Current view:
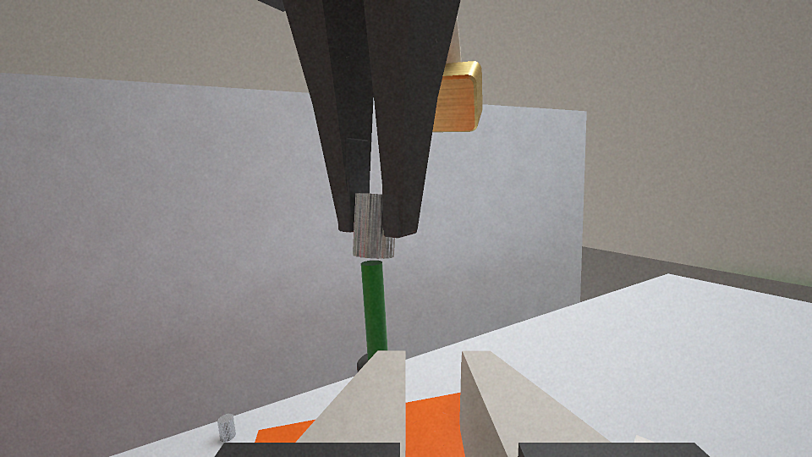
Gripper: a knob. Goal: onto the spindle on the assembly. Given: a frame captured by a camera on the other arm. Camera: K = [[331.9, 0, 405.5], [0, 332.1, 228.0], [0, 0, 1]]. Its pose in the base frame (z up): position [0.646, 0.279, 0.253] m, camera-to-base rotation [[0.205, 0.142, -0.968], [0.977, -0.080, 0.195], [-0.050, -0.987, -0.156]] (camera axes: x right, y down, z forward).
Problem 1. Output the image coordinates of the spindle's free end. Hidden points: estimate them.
x=371, y=262

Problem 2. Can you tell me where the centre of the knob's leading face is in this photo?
x=373, y=255

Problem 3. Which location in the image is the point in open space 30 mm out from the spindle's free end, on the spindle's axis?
x=365, y=173

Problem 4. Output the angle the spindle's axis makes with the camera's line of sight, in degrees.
76°

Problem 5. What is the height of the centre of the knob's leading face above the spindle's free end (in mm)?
2.2 mm

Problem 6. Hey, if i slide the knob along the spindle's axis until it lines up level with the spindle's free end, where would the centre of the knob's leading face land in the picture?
x=373, y=261

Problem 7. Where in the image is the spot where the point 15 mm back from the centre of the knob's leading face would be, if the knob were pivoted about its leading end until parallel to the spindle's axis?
x=370, y=212

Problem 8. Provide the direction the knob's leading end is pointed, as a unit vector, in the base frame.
[0.08, -0.13, -0.99]

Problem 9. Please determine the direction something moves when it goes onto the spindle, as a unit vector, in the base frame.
[0.00, 0.00, -1.00]

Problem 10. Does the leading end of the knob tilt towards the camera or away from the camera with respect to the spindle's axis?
towards

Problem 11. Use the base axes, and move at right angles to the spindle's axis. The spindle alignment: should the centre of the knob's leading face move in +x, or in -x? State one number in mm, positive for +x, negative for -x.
+1.3

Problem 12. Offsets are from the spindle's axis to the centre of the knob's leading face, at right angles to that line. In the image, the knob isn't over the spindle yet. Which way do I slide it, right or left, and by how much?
Left, 0.8 mm

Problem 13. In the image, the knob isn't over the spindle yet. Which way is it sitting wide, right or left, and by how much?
Right, 0.8 mm

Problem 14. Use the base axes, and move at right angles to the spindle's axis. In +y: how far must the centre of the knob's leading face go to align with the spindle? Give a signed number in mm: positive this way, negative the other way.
-0.9

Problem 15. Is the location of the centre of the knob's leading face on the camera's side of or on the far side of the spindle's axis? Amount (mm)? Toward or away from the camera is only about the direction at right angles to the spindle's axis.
far side, 1.4 mm

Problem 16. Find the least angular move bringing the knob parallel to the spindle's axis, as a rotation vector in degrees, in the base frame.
[7, 4, 0]

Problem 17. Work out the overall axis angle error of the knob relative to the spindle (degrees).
9°
